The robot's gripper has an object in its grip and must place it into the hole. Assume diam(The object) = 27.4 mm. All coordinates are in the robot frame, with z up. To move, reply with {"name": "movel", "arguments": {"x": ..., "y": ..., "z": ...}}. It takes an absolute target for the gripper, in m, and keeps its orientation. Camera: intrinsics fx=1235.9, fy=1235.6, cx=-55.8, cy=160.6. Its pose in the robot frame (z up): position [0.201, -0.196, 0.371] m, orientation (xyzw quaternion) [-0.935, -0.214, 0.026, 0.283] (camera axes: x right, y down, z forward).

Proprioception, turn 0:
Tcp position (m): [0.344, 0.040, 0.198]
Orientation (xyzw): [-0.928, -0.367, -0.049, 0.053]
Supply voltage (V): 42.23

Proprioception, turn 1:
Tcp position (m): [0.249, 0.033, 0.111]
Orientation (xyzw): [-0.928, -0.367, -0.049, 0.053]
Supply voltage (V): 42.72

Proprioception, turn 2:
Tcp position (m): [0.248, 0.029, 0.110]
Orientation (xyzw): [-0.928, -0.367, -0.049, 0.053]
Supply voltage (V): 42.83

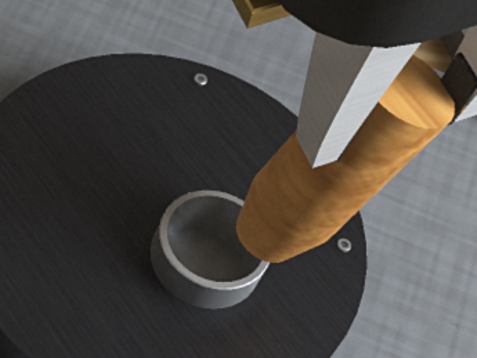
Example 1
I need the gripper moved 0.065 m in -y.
{"name": "movel", "arguments": {"x": 0.248, "y": -0.036, "z": 0.110}}
